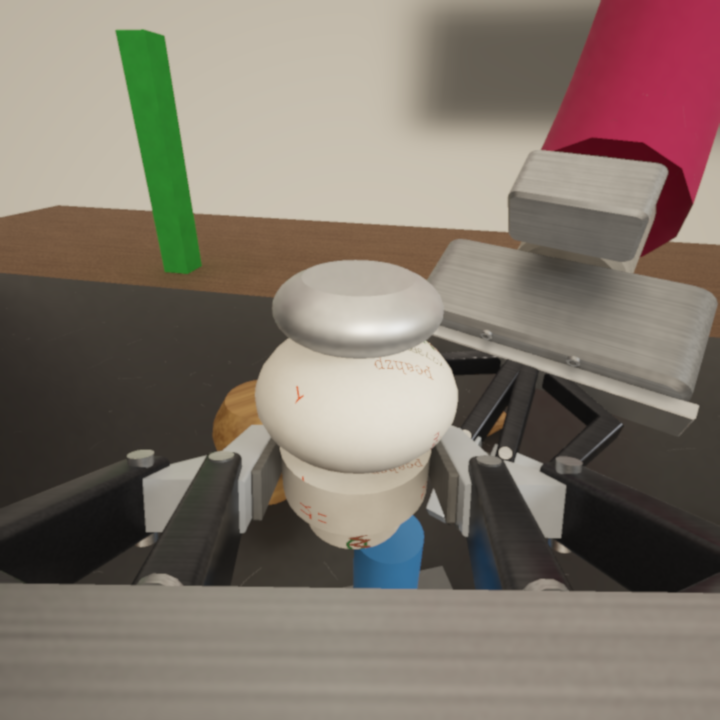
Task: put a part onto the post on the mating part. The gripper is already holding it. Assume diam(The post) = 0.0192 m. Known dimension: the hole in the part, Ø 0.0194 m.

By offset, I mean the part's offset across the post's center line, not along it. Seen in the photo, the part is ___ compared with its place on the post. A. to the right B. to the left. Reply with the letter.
B

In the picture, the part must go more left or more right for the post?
More right

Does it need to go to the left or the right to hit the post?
right
